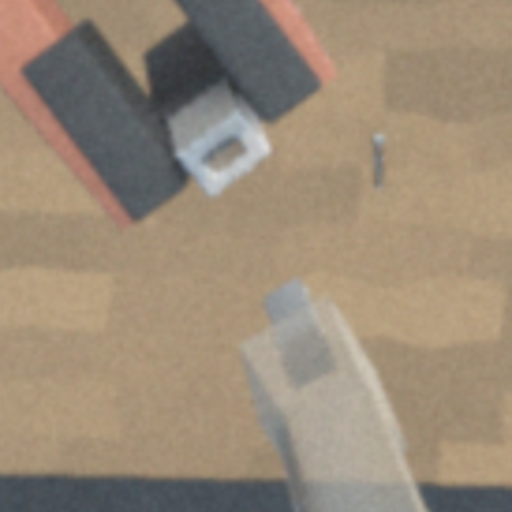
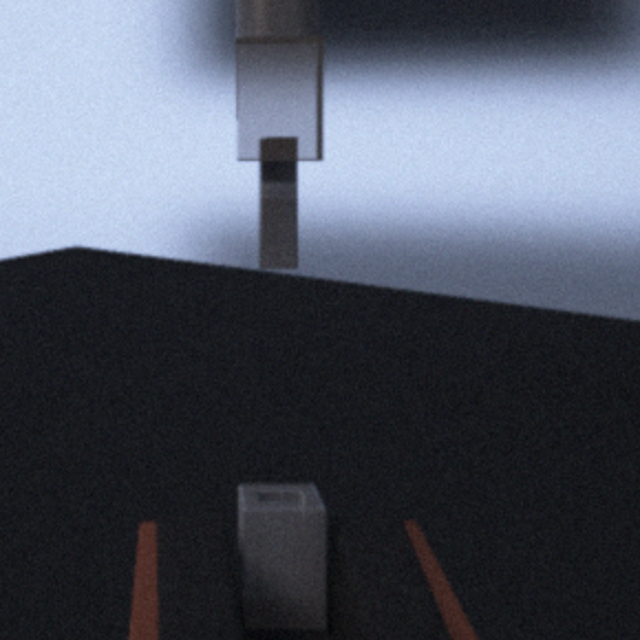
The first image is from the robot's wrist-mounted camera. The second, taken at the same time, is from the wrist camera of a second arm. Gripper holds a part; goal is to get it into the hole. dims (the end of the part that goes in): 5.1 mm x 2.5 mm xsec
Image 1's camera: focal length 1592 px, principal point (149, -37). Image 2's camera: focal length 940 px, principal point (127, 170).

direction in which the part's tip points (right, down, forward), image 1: [-0.07, -0.25, 0.97]
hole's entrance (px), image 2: (280, 495)
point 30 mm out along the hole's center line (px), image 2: (280, 264)
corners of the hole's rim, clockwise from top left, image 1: (199, 159), (234, 133), (249, 151), (214, 177)
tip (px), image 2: (278, 268)
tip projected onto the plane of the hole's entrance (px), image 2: (278, 469)
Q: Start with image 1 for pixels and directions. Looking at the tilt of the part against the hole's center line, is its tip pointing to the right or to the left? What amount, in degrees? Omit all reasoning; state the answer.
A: 0 deg
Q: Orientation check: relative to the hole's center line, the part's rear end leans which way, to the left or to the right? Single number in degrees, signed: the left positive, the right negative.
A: 0
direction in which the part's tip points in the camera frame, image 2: [0.01, 1.00, 0.04]
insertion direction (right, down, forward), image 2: [0.01, 1.00, 0.08]
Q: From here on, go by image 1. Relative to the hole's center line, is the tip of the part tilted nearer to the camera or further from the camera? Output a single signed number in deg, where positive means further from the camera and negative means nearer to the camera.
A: -2
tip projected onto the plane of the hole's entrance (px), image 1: (256, 207)
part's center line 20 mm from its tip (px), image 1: (314, 381)
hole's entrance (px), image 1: (224, 155)
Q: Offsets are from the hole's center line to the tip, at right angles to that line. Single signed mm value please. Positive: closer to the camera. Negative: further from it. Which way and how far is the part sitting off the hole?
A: -8
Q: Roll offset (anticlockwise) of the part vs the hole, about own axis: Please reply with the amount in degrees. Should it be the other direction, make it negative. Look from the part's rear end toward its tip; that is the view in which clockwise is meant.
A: -6
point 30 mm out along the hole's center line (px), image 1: (251, 243)
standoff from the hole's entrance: 28 mm
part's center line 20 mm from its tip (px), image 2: (278, 120)
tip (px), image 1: (285, 295)
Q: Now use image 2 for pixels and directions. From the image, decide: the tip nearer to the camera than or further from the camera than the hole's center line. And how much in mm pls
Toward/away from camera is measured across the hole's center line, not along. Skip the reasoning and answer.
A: 9 mm further
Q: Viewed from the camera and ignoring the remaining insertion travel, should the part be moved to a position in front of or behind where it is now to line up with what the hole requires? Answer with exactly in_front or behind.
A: in_front
